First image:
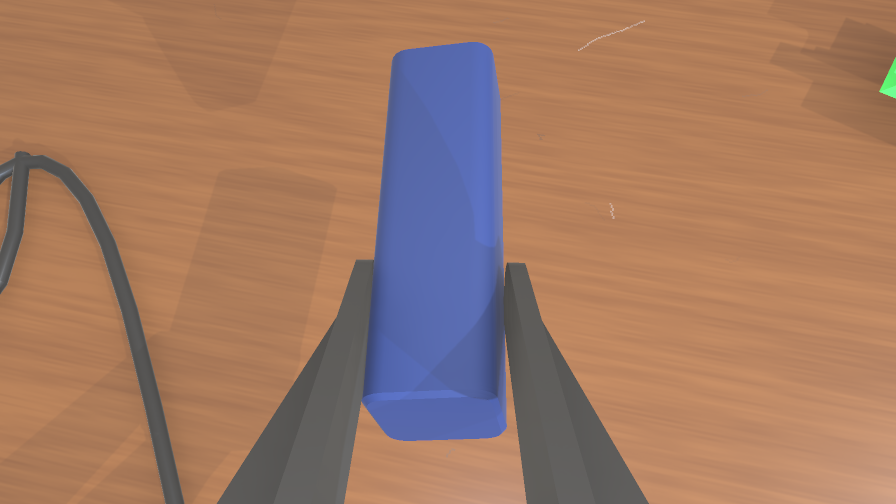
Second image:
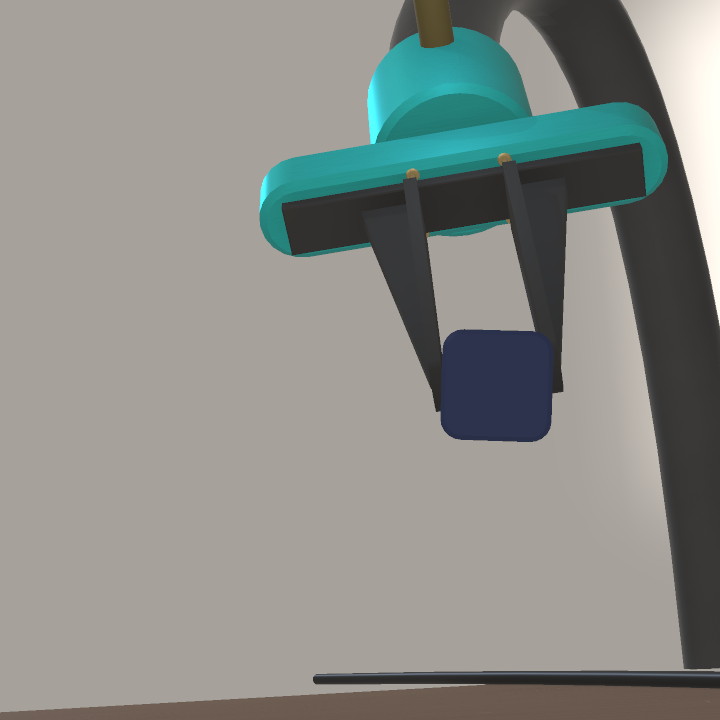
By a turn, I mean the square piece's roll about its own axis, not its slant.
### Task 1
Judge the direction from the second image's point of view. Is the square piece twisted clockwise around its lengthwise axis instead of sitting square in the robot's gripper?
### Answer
Yes
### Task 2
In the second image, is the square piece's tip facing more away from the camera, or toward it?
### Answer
Toward
